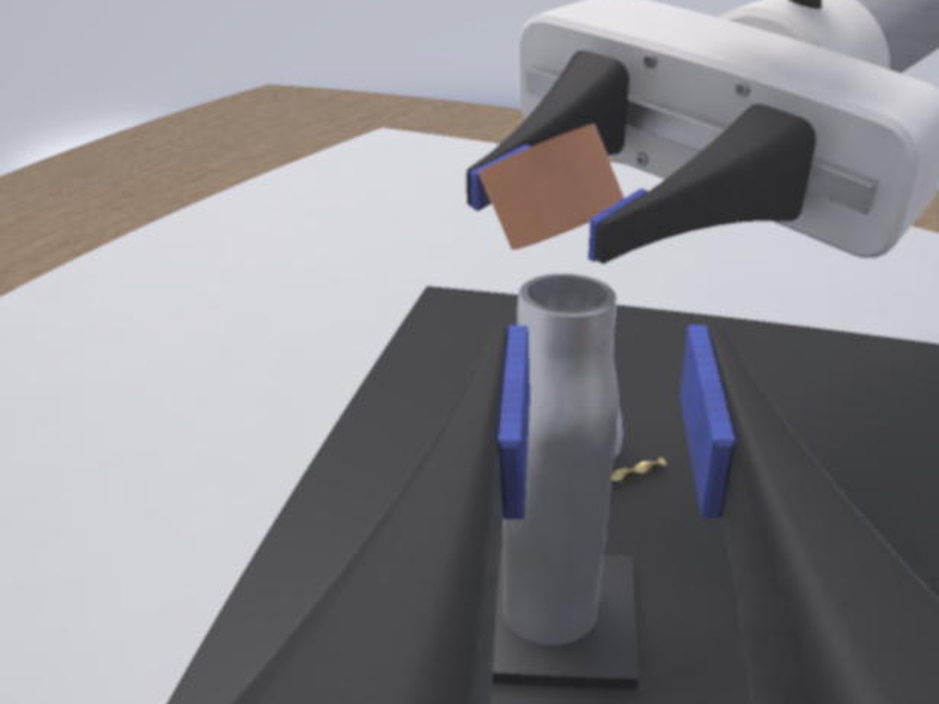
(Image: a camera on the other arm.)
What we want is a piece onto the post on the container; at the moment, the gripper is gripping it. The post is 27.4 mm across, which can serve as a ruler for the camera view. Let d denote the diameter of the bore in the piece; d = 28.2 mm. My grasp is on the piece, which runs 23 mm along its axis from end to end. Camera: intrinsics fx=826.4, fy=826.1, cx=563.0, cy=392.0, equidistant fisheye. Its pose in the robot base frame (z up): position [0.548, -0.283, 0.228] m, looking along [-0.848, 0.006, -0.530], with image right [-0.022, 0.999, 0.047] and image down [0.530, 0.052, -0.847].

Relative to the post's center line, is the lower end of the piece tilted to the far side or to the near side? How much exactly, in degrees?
near side, 16°

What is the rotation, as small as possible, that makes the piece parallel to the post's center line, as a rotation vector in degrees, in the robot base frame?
[-26, 15, 0]

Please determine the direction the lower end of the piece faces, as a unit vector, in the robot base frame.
[0.25, 0.43, -0.87]

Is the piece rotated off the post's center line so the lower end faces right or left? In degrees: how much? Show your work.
Lower end at (569, 226)
20 mm back along its center line: (540, 156)
If it were straight, that would be at (572, 154)
The difference has a component of 33.1 px left
At about 3.87 px/mm, that's 33.1 / 3.87 = 8.6 mm
Its top leans asin(8.6 / 20) = 25° that way, so its lower end points right
So: right, 25°

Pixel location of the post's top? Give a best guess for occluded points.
(567, 292)

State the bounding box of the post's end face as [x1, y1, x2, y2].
[520, 273, 614, 313]

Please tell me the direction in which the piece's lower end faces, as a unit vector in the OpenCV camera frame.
[0.38, 0.89, 0.25]

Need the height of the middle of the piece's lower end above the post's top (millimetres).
19.7 mm
